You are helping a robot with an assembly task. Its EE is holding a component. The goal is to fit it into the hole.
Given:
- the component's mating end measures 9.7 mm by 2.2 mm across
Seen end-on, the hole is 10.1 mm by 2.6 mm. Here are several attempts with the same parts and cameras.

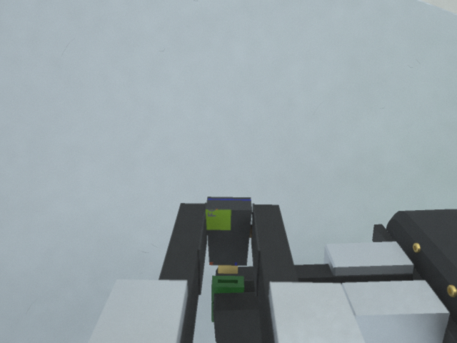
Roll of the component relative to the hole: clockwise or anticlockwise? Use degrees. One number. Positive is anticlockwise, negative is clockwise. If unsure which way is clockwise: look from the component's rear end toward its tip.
0.0
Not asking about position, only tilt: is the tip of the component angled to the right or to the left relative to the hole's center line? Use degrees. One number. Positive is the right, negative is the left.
0.0
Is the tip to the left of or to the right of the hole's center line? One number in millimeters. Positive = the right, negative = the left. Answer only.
0.0
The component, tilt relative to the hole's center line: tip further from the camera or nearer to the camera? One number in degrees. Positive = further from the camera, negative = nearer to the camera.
0.0
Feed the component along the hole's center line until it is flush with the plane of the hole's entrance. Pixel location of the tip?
(227, 281)
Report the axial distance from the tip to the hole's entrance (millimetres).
5.6 mm

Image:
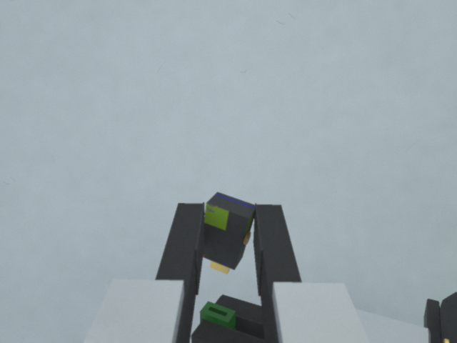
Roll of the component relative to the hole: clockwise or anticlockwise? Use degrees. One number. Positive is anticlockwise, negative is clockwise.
4.6
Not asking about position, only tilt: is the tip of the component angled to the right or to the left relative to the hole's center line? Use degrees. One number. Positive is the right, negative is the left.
-8.7
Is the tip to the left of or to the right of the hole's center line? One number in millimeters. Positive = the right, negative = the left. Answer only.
0.7
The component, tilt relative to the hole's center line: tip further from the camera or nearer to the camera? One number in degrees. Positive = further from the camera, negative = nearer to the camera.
3.6
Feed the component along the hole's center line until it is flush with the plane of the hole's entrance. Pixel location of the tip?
(219, 303)
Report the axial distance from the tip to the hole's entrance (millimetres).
21.1 mm

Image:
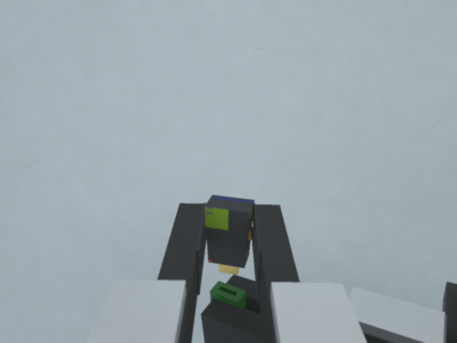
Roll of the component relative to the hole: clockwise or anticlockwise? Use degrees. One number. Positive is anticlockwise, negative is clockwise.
15.6
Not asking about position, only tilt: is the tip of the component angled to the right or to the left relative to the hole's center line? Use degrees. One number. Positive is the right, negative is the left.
-1.9
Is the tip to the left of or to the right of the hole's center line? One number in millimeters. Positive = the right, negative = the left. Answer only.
0.7
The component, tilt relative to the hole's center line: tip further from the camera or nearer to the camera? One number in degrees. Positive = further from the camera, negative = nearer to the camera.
-2.7
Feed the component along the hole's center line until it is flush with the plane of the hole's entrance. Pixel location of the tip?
(229, 289)
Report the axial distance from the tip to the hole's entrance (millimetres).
11.0 mm

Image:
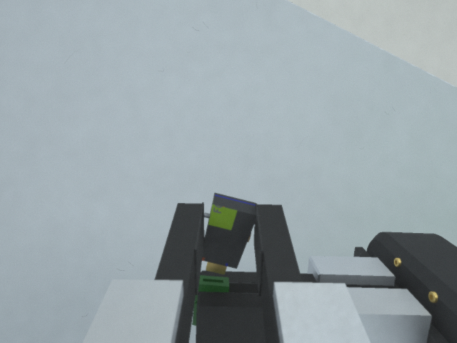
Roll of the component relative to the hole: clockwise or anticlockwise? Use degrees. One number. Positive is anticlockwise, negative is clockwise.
-1.9
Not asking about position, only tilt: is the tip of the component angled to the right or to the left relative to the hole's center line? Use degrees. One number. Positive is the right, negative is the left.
-8.8
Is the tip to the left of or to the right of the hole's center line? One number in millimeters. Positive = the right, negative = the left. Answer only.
0.6
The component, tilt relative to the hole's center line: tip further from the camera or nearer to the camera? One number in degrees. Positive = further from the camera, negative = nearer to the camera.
7.8
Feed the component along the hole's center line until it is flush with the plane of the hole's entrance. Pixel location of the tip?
(214, 279)
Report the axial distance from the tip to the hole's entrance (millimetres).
4.5 mm

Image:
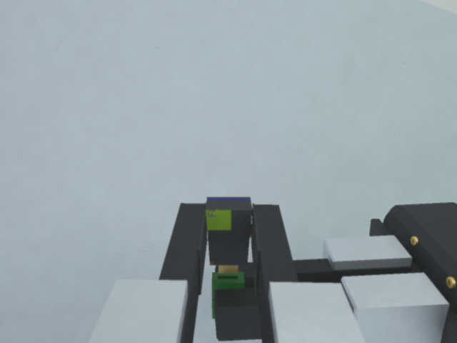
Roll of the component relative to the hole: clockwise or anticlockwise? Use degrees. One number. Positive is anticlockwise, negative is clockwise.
0.0
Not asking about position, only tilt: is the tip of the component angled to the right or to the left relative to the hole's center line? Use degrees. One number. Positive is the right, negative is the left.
0.2
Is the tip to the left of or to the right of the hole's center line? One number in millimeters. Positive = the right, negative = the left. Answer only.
0.1
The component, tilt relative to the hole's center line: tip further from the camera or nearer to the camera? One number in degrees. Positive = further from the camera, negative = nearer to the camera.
0.1
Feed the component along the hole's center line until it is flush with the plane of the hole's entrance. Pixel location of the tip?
(228, 277)
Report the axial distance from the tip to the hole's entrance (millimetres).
3.3 mm

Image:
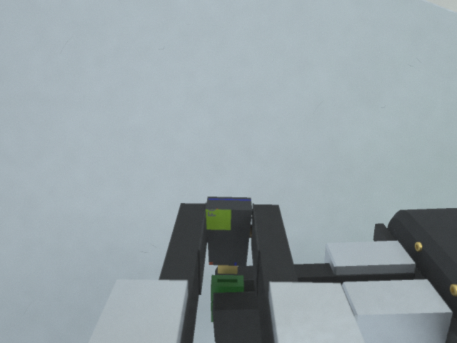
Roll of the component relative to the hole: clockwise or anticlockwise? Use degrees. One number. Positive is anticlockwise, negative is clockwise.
0.0
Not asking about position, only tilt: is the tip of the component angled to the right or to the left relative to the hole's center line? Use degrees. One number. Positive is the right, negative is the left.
-0.5
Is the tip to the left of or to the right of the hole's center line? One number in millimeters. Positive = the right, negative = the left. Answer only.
0.0
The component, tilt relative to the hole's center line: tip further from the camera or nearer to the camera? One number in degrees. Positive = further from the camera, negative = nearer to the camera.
0.0
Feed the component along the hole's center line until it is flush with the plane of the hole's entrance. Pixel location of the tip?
(227, 278)
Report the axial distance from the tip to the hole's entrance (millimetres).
3.7 mm
